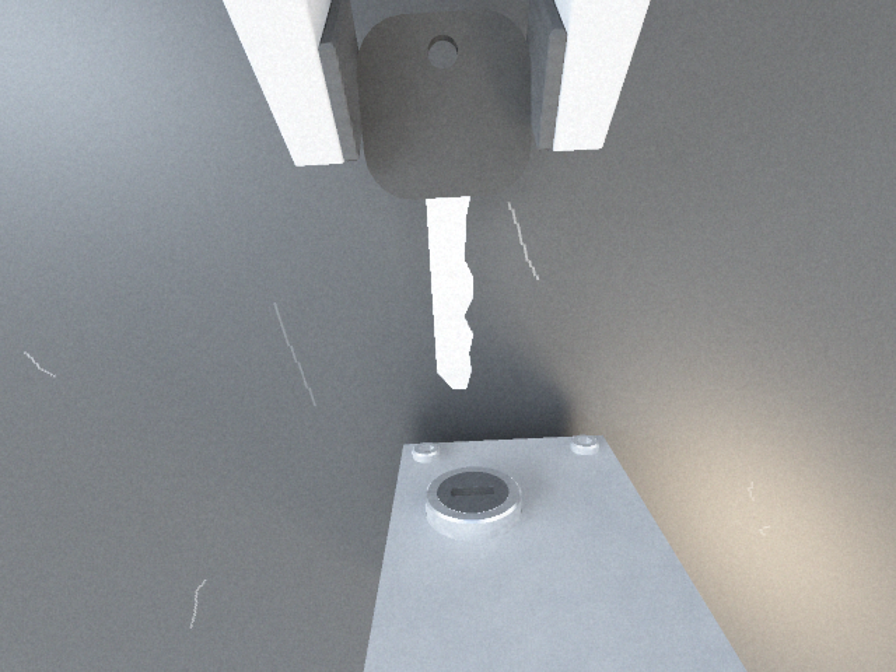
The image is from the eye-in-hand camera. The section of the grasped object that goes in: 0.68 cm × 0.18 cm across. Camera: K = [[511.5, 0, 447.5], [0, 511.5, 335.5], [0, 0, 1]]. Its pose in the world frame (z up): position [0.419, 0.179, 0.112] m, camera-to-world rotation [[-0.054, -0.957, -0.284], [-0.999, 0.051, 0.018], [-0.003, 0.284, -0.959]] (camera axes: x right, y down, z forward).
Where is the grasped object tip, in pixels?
x=459, y=386
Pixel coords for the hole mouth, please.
x=472, y=491
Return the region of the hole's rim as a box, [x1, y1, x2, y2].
[451, 486, 494, 496]
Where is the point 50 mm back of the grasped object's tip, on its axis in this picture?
x=441, y=34
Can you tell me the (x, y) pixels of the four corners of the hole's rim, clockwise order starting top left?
x=451, y=488, x=493, y=486, x=494, y=494, x=451, y=496
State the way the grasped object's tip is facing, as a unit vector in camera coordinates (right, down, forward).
[0.05, 0.96, 0.28]
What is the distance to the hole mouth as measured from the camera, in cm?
9.5 cm
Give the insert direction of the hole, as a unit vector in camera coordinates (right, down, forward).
[0.05, 0.96, 0.28]
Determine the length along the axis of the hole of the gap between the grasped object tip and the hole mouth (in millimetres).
21.4 mm
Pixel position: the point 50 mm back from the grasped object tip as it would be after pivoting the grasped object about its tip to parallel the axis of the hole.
x=441, y=34
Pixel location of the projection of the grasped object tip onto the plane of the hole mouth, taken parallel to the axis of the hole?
x=465, y=502
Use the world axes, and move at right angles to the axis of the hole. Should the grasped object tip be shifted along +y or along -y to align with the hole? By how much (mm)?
-y, 1.4 mm
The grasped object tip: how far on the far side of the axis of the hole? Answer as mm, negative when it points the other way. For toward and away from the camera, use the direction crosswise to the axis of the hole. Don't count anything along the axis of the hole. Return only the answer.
-3.3
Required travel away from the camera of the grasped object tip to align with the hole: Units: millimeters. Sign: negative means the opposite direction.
+3.3
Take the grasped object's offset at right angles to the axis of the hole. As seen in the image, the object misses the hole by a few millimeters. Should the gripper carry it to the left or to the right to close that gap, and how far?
To the right, 1.3 mm
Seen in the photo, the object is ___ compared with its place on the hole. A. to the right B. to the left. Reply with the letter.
B
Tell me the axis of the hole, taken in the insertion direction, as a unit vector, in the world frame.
[-1.00, 0.00, 0.00]
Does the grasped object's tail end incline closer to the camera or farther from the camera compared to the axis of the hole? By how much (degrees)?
0.0 degrees
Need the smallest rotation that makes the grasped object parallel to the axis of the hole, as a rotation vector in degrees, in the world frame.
[0, 0, 0]
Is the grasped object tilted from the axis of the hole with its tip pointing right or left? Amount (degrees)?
0.0 degrees
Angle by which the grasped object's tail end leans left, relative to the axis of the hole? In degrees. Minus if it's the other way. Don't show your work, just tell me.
0.0
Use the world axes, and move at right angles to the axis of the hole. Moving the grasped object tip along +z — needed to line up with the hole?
No
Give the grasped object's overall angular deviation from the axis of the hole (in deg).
0.0 degrees
